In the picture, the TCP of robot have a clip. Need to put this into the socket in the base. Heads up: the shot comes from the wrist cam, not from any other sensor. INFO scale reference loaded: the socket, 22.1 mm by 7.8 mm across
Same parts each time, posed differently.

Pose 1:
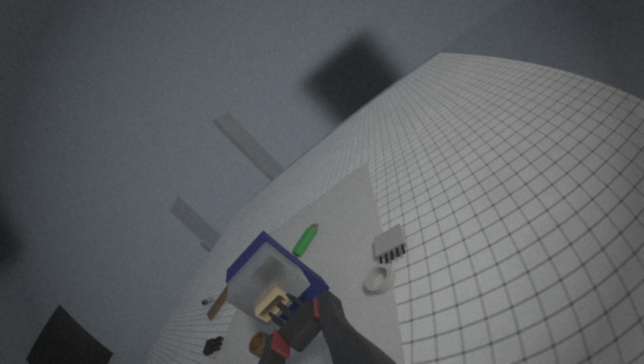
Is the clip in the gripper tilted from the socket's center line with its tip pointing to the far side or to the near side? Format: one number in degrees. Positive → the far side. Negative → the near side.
+10
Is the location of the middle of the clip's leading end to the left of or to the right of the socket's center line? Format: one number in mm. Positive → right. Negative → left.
+5.8
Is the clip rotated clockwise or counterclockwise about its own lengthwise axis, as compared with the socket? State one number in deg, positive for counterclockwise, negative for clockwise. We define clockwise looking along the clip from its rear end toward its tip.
-7
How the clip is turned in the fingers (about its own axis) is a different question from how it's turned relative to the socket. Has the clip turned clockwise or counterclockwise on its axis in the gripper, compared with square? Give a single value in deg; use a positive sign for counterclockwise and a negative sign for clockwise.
-7
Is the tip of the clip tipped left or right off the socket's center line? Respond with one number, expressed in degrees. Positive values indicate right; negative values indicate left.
-13
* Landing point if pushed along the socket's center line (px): (278, 298)
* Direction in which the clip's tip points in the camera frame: [-0.51, 0.14, 0.85]
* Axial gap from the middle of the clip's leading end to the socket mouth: 9.2 mm

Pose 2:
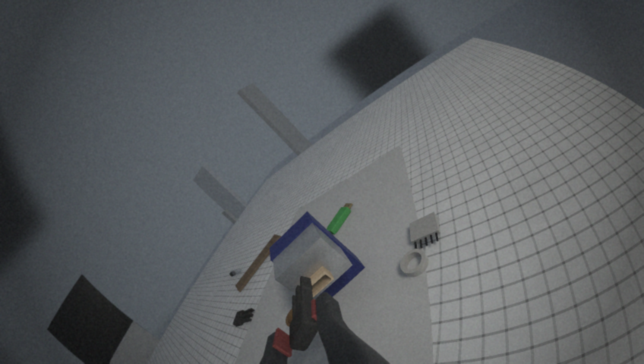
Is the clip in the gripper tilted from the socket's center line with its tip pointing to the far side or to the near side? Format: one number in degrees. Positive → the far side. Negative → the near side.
-1
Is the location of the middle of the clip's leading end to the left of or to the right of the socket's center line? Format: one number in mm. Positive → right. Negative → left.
-11.2
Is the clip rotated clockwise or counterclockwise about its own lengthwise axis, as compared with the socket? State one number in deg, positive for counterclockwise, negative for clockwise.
+27
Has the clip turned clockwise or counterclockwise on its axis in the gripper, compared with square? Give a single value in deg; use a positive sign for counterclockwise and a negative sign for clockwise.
+27
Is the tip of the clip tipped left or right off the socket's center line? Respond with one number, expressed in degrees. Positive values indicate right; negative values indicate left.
+8
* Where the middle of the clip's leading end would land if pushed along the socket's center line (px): (296, 270)
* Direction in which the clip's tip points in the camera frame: [-0.11, -0.24, 0.96]
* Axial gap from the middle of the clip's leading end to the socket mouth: 20.2 mm

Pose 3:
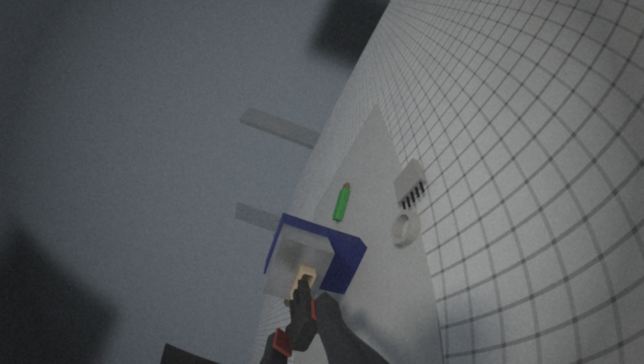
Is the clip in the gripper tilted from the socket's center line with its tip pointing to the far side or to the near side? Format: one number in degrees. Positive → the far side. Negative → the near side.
0
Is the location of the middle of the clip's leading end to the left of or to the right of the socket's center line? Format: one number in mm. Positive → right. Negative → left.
-3.3
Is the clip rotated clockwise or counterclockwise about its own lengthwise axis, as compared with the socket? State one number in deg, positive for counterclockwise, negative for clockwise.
0
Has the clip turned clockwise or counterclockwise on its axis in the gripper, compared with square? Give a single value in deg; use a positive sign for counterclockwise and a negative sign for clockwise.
+25
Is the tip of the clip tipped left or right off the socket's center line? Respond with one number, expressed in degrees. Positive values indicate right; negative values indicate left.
-2
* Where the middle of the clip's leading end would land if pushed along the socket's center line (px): (297, 282)
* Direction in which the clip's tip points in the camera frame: [-0.17, -0.14, 0.98]
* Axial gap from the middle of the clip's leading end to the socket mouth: 11.3 mm
